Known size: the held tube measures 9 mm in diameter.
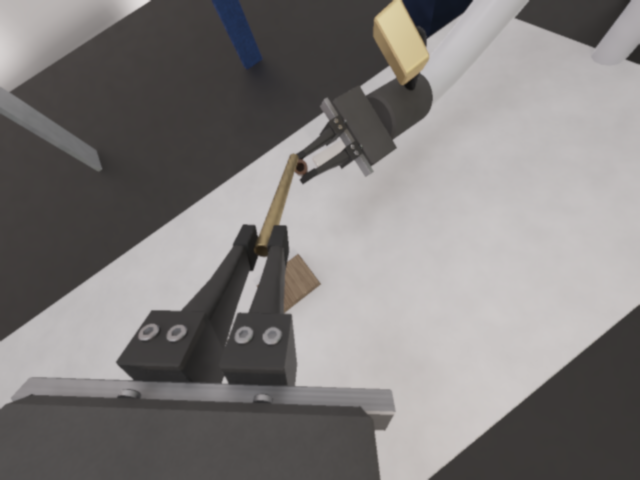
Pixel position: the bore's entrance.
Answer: [300, 167]
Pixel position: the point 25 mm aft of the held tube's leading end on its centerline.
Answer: [290, 167]
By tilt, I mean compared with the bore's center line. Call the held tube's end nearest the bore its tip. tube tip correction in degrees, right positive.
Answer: -3
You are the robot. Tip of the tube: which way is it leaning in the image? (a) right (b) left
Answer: a
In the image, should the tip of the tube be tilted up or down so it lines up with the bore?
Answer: down
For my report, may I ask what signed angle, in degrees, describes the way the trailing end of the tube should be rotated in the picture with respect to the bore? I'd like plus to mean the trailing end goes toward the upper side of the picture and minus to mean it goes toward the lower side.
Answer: +28°
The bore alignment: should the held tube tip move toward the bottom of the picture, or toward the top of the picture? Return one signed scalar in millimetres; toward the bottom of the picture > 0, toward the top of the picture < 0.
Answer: +5.3
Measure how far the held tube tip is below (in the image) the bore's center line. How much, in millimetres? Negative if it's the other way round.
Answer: -5.3
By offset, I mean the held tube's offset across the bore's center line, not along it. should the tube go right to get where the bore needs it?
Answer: yes
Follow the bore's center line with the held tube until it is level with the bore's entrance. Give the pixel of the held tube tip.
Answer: [295, 161]
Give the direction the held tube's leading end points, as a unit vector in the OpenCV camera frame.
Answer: [0.03, -0.61, 0.79]
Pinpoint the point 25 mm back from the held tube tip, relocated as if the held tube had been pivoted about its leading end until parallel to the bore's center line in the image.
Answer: [291, 153]
